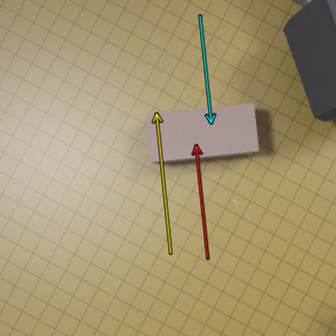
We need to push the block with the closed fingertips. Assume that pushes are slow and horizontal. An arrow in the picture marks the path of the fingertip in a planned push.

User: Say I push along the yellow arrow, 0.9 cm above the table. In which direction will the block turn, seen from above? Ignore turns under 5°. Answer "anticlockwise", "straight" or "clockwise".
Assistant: clockwise

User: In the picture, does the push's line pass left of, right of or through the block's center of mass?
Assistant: Left of it

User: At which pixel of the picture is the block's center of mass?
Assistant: (203, 134)

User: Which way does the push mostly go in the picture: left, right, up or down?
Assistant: up

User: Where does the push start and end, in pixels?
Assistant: From (170, 253) to (156, 113)
